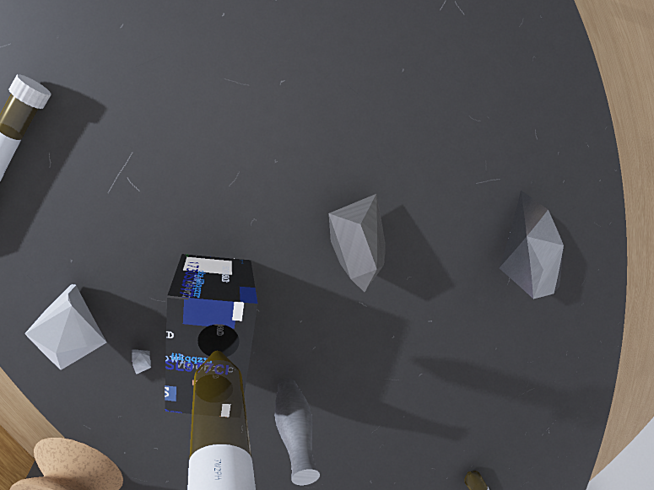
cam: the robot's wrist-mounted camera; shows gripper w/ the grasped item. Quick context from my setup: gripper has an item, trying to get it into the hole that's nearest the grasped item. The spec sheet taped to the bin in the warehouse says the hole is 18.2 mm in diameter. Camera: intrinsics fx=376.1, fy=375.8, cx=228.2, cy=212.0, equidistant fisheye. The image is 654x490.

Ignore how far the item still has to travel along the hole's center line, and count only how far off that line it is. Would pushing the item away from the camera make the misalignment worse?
No
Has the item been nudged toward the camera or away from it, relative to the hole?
Toward it
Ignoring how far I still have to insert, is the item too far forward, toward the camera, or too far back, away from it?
It's too far forward.
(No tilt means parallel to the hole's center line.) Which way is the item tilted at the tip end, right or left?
Left
